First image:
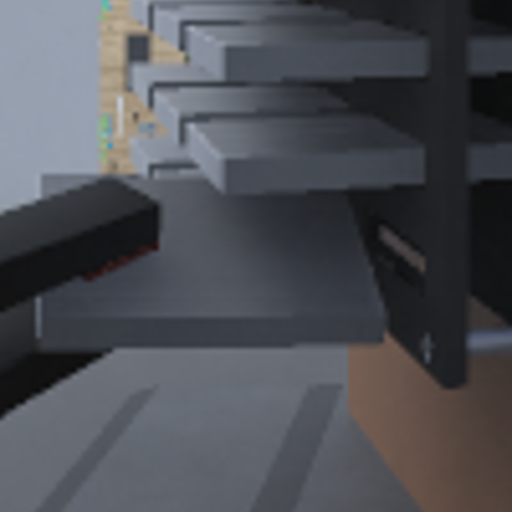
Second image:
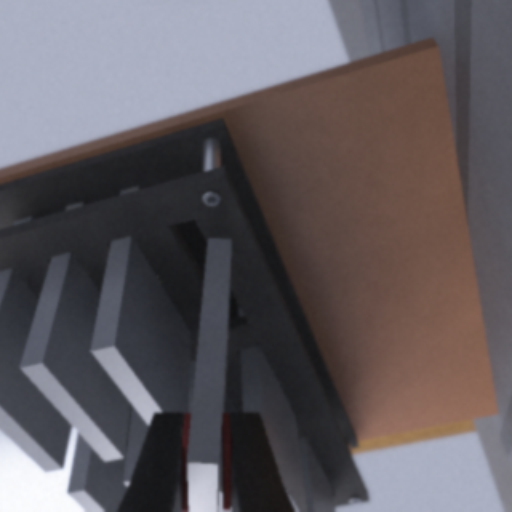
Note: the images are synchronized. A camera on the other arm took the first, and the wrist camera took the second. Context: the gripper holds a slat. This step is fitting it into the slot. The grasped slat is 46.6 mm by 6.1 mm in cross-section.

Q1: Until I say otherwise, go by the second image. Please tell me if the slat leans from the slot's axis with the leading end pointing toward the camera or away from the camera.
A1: toward
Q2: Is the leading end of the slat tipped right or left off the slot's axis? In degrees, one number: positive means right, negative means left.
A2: 4
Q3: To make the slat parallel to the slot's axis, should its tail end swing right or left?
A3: right
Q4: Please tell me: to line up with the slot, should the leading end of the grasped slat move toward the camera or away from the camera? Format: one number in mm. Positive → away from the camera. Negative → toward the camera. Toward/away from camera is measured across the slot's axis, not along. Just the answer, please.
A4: 0
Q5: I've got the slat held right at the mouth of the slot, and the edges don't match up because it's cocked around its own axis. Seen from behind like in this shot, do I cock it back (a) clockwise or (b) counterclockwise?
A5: b
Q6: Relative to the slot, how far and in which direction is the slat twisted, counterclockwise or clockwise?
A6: It's twisted 20° clockwise.
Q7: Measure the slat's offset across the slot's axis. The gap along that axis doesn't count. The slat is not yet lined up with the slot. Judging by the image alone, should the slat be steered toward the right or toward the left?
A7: Toward the left
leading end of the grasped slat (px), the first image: (361, 257)
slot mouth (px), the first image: (391, 247)
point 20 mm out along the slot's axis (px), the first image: (283, 254)
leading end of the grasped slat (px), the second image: (218, 294)
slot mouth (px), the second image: (212, 279)
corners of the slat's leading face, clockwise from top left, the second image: (208, 237), (231, 238), (227, 343), (207, 342)
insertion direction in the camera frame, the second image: [-0.02, -0.57, 0.82]
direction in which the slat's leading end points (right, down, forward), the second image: [0.05, -0.60, 0.80]
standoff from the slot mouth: 5 mm
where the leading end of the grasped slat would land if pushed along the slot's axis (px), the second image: (218, 280)
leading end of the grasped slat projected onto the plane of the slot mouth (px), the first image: (389, 255)
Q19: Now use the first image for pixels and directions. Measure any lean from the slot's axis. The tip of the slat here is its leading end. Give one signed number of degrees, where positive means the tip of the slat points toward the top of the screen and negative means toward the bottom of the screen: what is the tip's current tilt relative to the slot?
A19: -4
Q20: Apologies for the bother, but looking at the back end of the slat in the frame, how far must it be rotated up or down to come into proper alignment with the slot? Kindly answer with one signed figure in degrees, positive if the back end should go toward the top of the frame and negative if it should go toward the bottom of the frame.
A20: -4°
